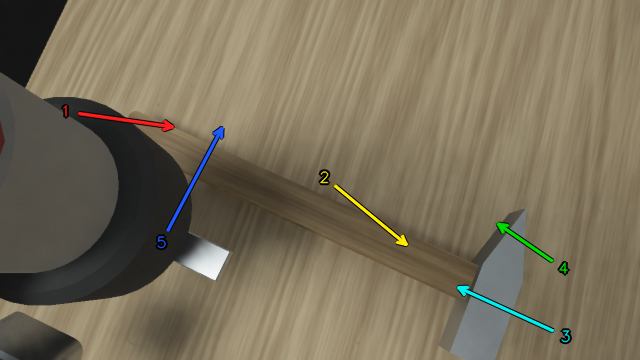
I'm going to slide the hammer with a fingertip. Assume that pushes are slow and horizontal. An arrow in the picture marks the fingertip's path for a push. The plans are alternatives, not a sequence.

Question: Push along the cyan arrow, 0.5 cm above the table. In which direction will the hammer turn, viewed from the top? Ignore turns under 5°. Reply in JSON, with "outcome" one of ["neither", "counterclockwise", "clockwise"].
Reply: {"outcome": "neither"}

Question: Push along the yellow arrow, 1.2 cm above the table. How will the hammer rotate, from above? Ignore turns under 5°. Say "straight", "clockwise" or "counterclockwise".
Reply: counterclockwise

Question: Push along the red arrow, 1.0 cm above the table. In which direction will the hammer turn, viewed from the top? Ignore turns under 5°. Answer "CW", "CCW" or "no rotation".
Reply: no rotation
